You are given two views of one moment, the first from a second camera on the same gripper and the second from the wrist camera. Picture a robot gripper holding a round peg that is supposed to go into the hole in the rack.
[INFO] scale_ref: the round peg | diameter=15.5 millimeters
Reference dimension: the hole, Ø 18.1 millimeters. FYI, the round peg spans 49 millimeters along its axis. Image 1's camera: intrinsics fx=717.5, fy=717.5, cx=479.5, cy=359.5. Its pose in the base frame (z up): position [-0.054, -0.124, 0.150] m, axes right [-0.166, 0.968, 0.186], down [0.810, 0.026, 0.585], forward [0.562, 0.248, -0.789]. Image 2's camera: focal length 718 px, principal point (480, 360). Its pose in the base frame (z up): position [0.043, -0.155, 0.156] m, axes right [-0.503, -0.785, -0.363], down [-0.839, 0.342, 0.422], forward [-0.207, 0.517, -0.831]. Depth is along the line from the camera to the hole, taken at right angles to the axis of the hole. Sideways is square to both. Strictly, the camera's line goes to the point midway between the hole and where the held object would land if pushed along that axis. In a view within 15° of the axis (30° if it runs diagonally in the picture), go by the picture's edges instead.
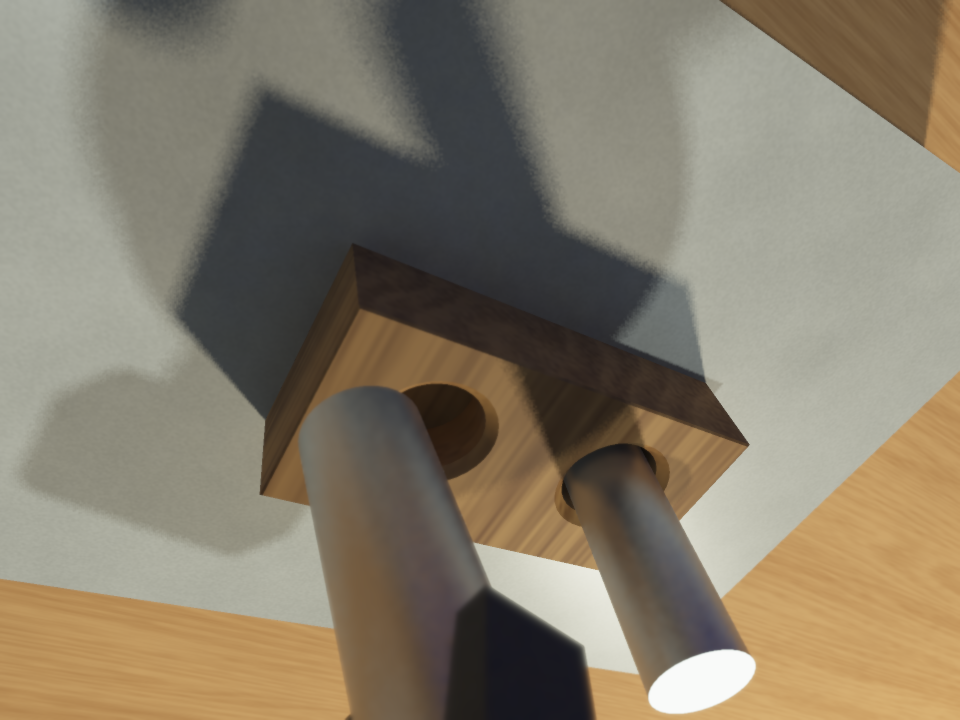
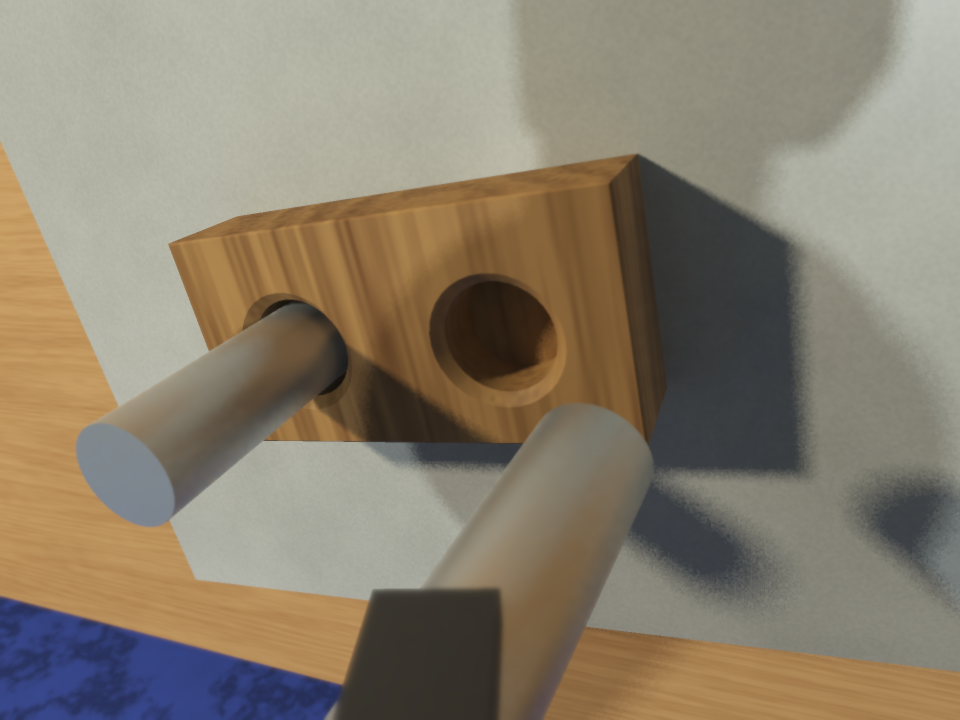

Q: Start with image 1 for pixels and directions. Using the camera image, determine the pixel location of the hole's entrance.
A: (432, 435)
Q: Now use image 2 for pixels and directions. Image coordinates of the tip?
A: (592, 456)
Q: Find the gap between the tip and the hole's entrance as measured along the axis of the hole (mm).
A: 16.3 mm
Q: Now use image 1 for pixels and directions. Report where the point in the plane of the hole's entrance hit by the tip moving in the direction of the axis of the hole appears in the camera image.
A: (355, 359)
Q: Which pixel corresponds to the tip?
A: (361, 435)
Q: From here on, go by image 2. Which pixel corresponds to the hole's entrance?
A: (495, 342)
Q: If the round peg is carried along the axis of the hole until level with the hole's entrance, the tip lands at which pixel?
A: (618, 395)
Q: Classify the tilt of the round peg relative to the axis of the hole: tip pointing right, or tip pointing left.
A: Right
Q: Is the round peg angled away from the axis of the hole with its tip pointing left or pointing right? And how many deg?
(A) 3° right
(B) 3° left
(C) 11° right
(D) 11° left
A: A
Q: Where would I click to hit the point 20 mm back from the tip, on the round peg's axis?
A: (526, 568)
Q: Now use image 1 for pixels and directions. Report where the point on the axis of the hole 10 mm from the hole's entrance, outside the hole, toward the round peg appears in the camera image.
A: (441, 480)
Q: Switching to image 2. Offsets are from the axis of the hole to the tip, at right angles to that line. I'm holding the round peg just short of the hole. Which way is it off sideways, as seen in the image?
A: Right.
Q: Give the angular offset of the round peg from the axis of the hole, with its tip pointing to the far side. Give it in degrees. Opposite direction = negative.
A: -7
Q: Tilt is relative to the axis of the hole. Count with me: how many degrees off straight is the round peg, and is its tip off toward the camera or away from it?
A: 7 degrees, toward the camera.
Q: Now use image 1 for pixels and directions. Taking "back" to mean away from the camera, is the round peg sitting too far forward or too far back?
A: too far forward
